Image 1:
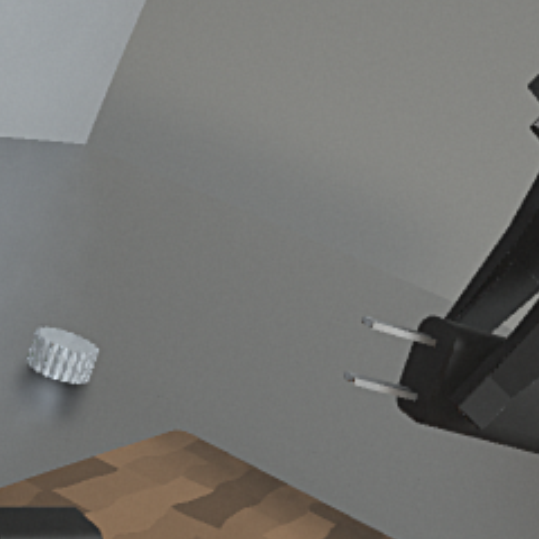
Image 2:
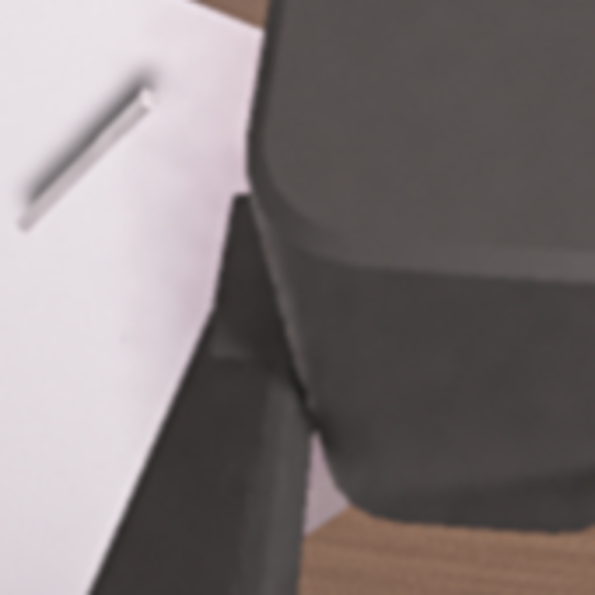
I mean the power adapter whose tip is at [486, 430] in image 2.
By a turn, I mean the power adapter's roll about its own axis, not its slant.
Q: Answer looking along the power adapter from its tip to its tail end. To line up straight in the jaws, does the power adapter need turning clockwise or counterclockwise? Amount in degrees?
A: 4° clockwise

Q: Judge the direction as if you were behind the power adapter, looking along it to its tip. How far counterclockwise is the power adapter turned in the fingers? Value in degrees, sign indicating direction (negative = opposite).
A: -4

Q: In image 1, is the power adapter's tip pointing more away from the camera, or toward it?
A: Toward

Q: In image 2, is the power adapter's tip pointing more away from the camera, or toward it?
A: Away

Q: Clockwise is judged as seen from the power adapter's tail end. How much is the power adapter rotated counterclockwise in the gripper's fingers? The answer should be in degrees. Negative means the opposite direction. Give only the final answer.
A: -4
